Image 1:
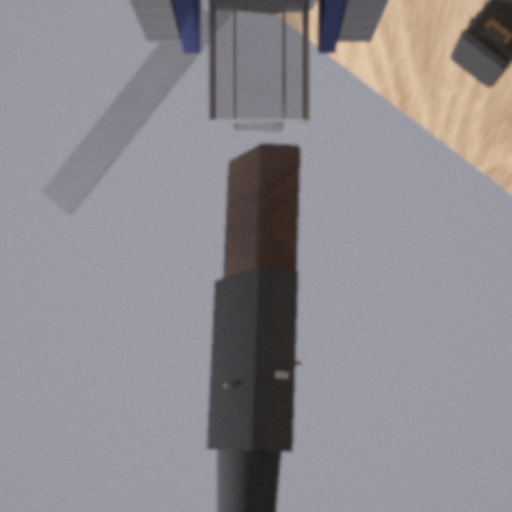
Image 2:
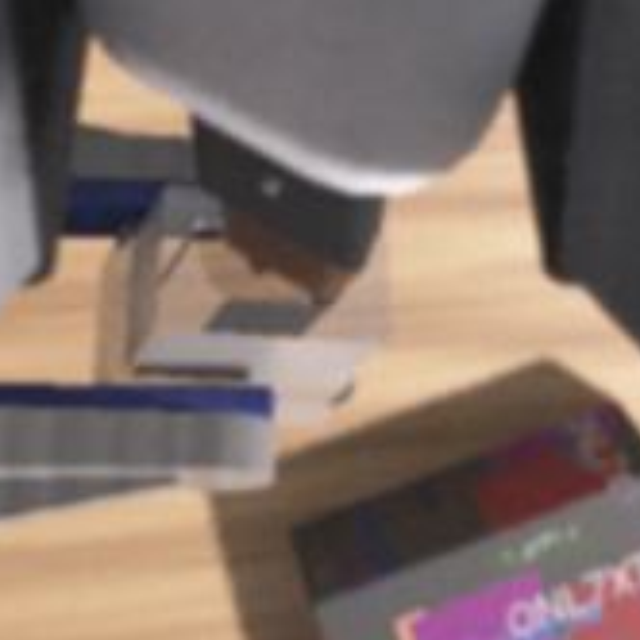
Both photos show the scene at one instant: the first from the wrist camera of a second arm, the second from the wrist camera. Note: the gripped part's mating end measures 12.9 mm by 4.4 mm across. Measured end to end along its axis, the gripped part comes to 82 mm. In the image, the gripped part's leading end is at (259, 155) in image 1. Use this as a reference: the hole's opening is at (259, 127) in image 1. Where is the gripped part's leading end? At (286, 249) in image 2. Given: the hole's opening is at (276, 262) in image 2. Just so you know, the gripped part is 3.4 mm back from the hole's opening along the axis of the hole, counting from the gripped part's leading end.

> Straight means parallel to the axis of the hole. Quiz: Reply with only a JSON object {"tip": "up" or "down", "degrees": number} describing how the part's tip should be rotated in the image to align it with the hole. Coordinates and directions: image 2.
{"tip": "down", "degrees": 2}
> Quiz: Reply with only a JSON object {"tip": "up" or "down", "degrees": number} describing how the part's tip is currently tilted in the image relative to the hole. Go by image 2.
{"tip": "up", "degrees": 2}
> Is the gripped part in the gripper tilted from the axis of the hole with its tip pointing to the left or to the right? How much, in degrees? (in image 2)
right, 14 degrees
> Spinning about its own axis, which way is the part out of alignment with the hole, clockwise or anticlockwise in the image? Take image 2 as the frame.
It's out clockwise.
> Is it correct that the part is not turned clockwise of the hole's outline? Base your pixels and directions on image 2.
No
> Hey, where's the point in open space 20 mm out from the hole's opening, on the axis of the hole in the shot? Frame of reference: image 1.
(259, 292)
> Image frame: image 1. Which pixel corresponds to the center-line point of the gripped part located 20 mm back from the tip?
(253, 319)
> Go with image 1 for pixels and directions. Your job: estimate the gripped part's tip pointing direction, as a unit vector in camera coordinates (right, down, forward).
[0.04, -0.98, 0.19]
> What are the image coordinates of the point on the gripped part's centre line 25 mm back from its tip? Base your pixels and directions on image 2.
(289, 157)
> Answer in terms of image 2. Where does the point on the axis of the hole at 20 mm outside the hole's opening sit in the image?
(341, 186)
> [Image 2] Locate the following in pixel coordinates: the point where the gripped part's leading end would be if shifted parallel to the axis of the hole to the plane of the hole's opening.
(276, 261)
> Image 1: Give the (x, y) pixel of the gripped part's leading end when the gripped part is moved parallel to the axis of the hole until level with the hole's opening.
(259, 127)
